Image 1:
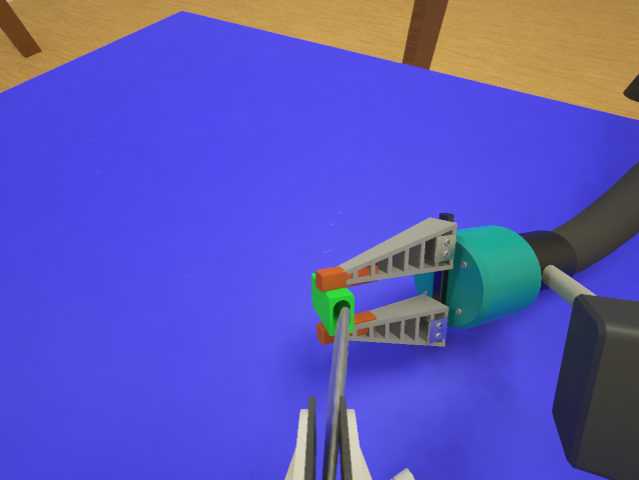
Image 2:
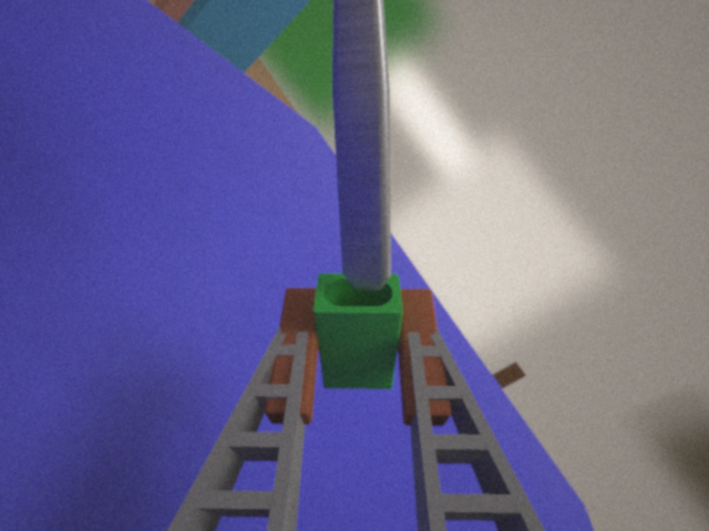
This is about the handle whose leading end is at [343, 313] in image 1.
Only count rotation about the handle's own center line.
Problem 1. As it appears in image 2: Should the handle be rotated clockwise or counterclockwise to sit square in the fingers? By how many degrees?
17 degrees counterclockwise

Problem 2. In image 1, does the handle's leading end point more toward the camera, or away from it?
away

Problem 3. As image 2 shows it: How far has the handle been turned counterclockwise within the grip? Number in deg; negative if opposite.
-17
